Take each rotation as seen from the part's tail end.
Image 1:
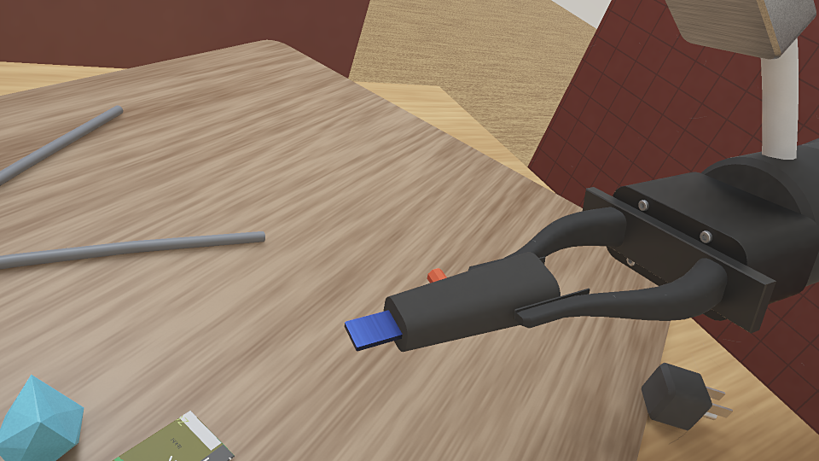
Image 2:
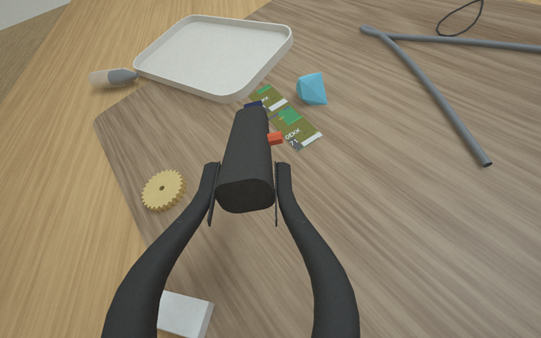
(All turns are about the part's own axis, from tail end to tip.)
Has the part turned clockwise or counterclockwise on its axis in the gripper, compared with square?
Counterclockwise
